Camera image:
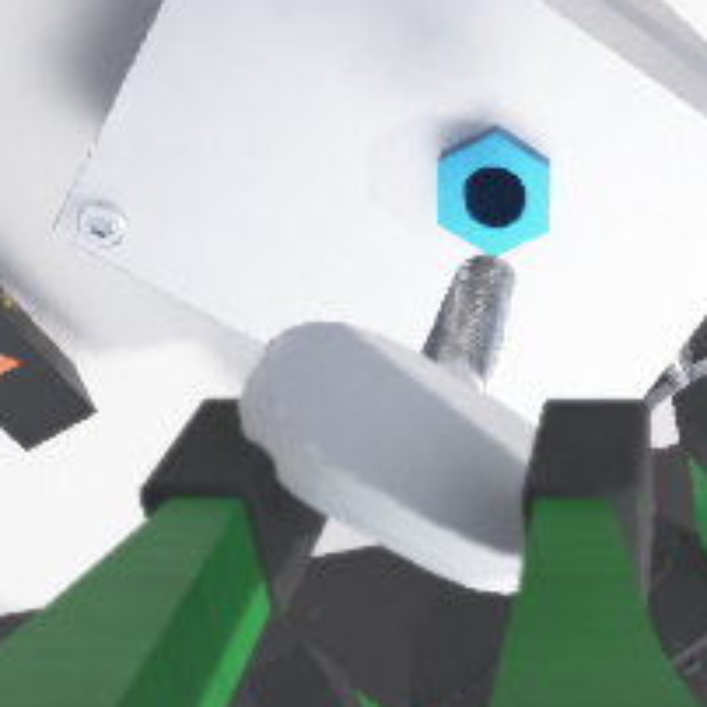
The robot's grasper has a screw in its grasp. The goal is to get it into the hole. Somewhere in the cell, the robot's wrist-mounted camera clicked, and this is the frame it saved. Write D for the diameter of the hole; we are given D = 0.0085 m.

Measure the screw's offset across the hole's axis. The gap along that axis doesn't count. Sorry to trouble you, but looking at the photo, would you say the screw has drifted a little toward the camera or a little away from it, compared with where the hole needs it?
away
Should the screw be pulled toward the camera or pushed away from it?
pulled
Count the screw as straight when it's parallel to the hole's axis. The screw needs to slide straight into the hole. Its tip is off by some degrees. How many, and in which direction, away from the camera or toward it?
4 degrees, toward the camera.
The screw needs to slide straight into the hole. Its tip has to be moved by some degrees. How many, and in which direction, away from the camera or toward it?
4 degrees, away from the camera.
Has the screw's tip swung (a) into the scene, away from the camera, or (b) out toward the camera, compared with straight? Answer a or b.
b
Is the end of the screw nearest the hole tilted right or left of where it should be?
right
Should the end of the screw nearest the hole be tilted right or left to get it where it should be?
left
